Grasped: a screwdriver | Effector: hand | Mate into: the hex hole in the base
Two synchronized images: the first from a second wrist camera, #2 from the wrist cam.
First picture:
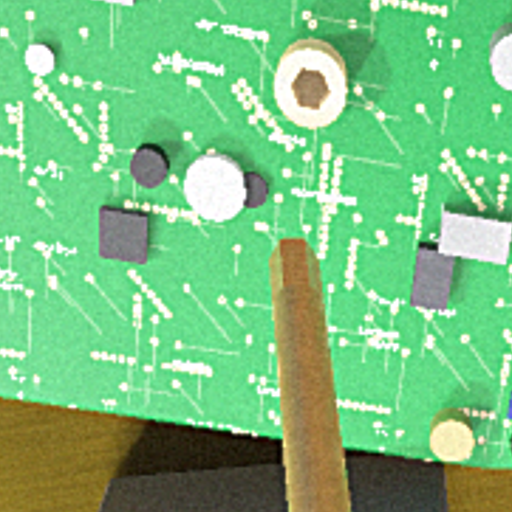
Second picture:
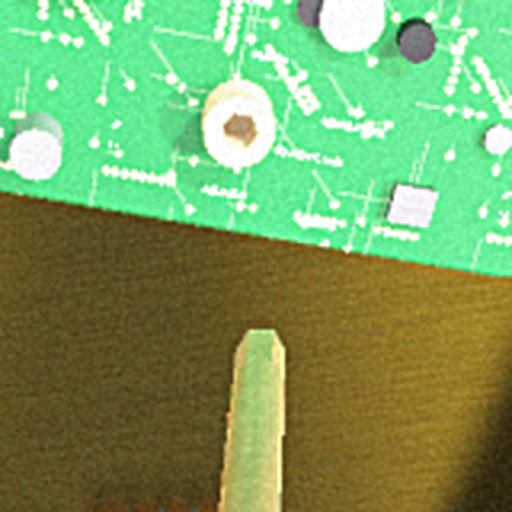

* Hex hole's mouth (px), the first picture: (310,89)
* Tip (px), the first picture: (293,257)
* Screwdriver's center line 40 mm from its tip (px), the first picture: (318,497)
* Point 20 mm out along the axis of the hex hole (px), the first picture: (302,130)
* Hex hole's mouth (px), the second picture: (239,131)
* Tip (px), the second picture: (260,349)
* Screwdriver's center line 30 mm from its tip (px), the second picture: (252,466)
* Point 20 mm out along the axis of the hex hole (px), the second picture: (248,188)
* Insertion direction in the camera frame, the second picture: [0.00, -0.59, 0.81]
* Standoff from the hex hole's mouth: 64 mm
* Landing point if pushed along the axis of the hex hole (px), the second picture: (230,128)
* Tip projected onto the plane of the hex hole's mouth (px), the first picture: (320,92)
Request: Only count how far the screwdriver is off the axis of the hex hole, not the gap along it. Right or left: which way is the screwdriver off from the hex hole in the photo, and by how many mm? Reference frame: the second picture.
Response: Left, 1 mm
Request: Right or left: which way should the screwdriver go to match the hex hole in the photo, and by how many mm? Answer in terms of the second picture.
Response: Right, 1 mm
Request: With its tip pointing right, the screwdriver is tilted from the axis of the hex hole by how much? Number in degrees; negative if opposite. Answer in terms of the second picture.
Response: 4
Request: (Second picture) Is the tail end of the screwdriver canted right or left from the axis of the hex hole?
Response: Left
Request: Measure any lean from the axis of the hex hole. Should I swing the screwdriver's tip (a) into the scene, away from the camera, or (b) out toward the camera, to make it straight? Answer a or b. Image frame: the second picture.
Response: b
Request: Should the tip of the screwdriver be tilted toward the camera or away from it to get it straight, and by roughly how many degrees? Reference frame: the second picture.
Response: Toward the camera, 8°
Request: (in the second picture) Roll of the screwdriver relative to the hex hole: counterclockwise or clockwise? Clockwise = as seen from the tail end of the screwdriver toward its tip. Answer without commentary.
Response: Counterclockwise
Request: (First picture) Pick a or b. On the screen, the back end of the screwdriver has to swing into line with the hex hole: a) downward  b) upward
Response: b
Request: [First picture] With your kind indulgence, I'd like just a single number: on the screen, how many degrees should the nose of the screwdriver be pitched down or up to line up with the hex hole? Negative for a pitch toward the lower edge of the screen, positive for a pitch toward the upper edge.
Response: -7°
